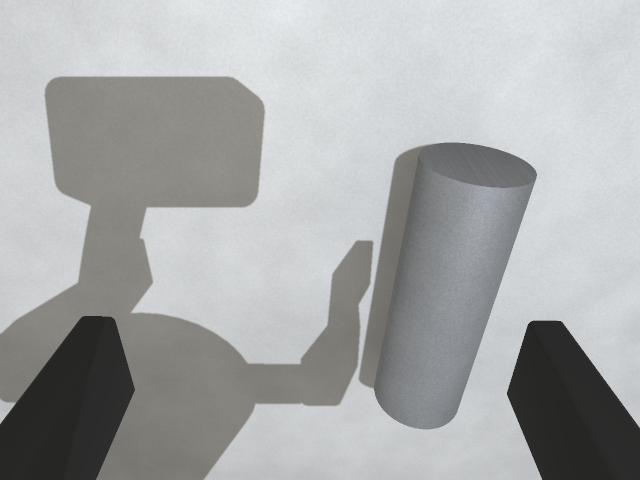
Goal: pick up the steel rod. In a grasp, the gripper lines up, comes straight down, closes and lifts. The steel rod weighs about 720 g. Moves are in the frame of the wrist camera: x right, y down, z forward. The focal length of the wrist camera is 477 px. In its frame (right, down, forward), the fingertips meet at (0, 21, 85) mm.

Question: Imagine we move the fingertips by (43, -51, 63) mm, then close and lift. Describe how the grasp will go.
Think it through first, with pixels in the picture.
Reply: Open fingertips: (346, 144) and (571, 146)
Their height above the table: 8 mm
Way in: clear.
The fingers overlap it by 26 mm from their tips.
Width at the pads: 34 mm
Once gripped, the pads press on it head-on.
Weight: about 720 g
Center of mass: (441, 295), 49 mm horizontally from the middle of where it's gripped
That's more twist than the pads can resist.
Answer: It swings in the fingers, since they grip too far from its center of mass.

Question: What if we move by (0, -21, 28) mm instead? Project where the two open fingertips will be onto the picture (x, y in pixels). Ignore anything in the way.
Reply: (173, 238) and (468, 241)

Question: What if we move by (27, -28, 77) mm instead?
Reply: (297, 217) and (503, 219)

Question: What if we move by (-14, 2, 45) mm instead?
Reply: (143, 323) and (398, 326)
